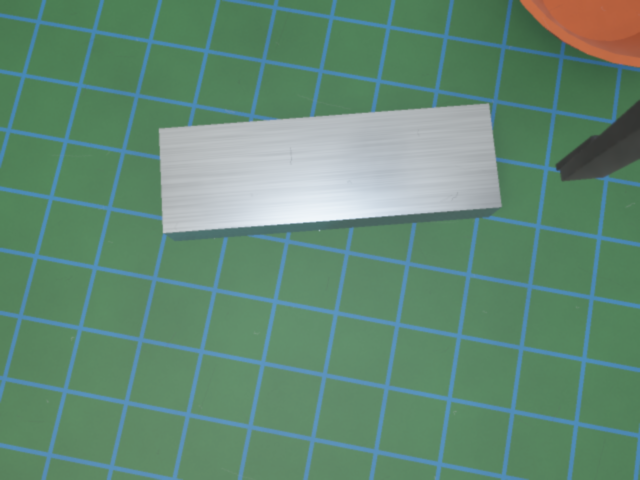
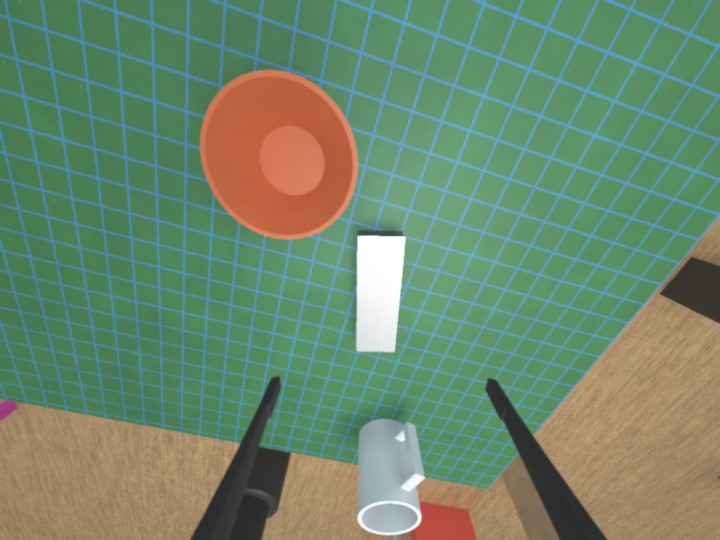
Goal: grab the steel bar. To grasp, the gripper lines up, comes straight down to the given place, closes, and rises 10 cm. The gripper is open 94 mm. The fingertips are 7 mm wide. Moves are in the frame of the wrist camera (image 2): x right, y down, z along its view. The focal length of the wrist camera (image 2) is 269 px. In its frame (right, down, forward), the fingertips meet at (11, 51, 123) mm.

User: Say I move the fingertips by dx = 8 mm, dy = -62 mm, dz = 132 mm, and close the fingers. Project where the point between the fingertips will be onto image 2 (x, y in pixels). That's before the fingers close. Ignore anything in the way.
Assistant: (380, 258)

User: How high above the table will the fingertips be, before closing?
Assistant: 12 mm

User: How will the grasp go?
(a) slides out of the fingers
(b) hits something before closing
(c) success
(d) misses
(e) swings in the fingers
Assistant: e

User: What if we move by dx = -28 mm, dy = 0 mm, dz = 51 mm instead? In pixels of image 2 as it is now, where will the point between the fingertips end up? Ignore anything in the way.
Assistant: (333, 349)

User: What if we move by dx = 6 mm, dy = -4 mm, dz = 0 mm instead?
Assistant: (395, 373)
